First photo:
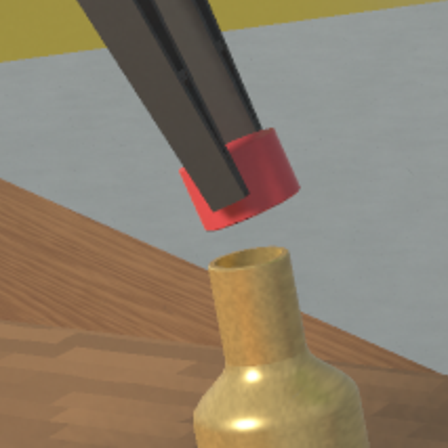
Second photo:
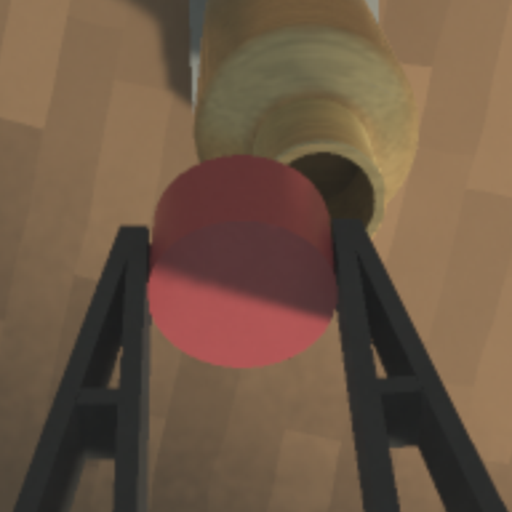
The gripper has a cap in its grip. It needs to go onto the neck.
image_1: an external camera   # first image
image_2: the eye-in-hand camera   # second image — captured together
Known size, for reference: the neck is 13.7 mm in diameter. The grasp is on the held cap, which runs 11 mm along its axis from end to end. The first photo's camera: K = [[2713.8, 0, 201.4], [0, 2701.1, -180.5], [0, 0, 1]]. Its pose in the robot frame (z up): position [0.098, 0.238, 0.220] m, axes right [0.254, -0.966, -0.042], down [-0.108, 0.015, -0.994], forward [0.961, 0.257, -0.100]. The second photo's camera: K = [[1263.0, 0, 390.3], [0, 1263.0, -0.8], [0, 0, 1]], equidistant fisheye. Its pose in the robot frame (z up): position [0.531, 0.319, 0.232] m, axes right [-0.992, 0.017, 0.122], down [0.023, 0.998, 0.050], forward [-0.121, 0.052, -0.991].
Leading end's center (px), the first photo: [253, 210]
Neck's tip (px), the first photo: [248, 257]
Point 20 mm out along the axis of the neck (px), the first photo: [226, 140]
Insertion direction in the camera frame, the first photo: [0.18, 0.98, 0.06]
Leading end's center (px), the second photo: [241, 227]
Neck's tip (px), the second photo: [321, 203]
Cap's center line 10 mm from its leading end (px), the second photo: [242, 289]
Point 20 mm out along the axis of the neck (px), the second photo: [337, 280]
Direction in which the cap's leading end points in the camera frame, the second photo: [-0.11, -0.43, 0.90]
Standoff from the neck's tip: 0.6 cm
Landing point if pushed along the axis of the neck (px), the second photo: [240, 206]
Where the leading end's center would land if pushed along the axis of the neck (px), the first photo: [260, 244]
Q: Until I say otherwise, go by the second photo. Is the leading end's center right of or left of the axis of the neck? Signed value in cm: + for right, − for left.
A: -0.8
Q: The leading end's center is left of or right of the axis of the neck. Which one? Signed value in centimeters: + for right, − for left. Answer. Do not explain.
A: -0.8
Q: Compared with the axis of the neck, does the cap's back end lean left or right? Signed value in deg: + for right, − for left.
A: -1.9
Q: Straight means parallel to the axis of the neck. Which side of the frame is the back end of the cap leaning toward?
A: Left
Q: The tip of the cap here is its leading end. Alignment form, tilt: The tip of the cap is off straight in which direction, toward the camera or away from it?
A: The tip is off straight by 14.3° toward the camera.
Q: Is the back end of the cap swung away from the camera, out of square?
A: Yes
